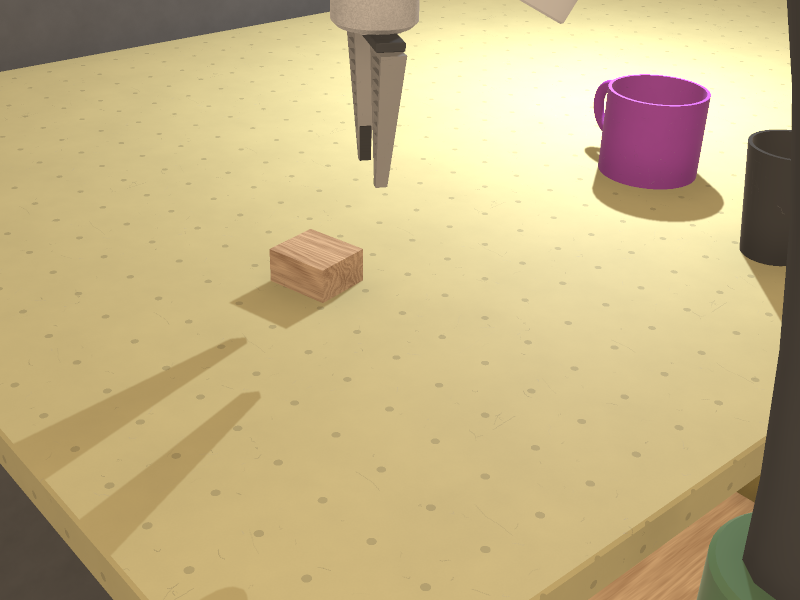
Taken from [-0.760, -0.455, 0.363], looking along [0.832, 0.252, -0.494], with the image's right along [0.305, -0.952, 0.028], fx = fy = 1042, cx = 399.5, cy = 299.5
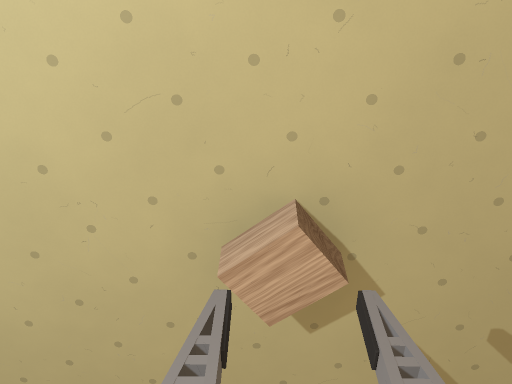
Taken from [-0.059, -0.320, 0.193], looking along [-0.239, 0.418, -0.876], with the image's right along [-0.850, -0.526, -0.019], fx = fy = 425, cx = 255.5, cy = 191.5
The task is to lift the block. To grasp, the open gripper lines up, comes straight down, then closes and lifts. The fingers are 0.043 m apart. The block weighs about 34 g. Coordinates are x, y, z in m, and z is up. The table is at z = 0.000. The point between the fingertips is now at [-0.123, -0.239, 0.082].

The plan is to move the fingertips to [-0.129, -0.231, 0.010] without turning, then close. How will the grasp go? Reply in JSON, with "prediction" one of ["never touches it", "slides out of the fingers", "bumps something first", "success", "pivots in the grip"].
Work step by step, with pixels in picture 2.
Open fingertips: [245, 213] and [330, 213]
Their height above the table: 0.010 m
Way in: clear.
The fingers overlap it by 0.016 m from their tips.
They meet a corner or a slope.
That's too steep for friction to hold.
Answer: {"prediction": "slides out of the fingers"}

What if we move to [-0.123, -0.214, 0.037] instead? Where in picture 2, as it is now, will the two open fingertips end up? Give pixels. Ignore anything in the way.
[211, 263] and [305, 263]
